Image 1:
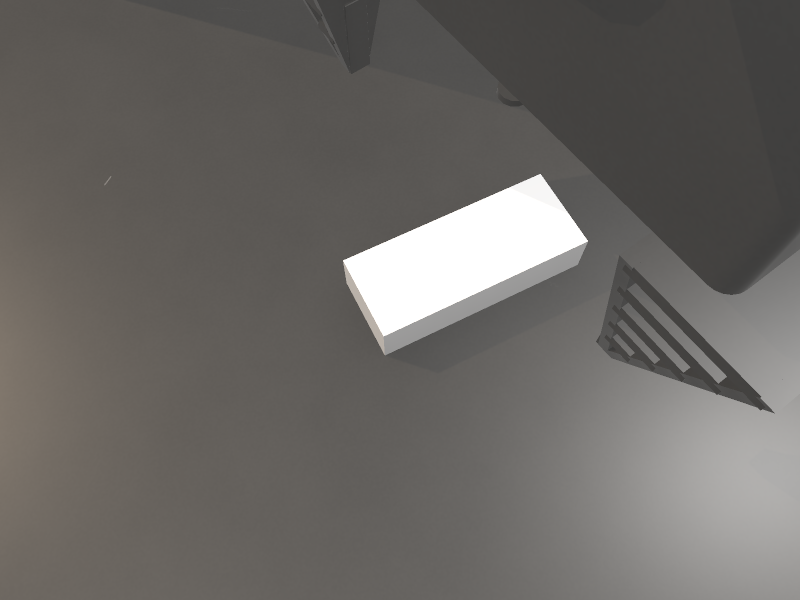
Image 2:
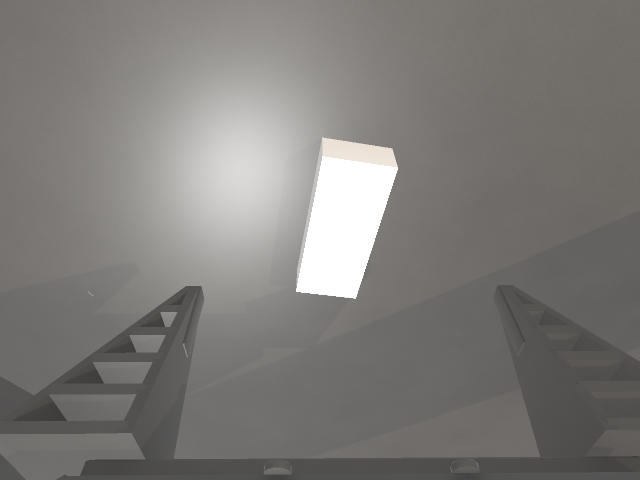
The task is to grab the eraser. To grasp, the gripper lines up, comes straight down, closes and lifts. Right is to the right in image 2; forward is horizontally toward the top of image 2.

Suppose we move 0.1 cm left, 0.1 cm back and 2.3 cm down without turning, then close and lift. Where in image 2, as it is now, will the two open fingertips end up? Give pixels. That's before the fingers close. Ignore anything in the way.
[213, 246] and [468, 246]

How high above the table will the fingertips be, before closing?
1.6 cm

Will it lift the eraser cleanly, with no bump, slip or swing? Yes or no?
No

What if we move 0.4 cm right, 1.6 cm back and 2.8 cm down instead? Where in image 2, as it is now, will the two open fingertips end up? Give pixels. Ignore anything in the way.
[236, 267] and [470, 267]

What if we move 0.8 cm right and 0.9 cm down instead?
[235, 272] and [512, 271]
